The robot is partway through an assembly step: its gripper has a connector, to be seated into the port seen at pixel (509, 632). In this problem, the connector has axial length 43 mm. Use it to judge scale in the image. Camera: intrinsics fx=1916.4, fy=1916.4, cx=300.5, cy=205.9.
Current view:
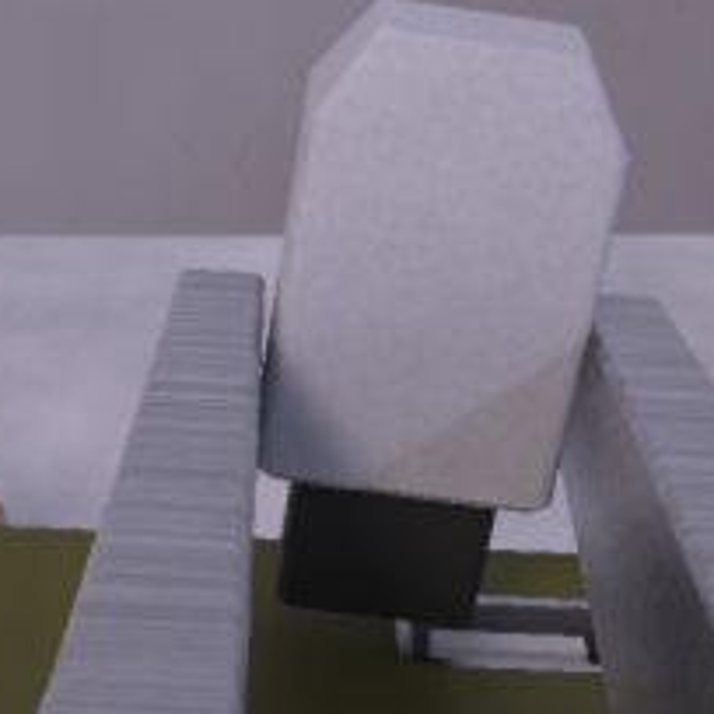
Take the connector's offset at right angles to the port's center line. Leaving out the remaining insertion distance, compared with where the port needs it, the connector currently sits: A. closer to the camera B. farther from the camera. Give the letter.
A

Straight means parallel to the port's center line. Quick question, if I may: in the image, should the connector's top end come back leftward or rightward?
It should come back 5° leftward.

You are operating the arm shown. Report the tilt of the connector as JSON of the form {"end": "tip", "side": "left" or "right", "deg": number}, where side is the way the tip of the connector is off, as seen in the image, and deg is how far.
{"end": "tip", "side": "left", "deg": 5}

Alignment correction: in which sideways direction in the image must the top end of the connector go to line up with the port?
Left

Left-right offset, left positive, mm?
10 mm

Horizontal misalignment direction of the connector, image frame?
left

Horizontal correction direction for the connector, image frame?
right
